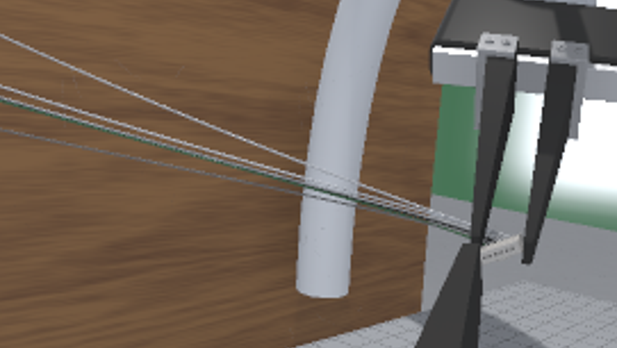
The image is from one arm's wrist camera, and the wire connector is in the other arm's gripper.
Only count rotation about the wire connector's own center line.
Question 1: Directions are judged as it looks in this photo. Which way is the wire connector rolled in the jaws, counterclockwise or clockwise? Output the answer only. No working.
Counterclockwise
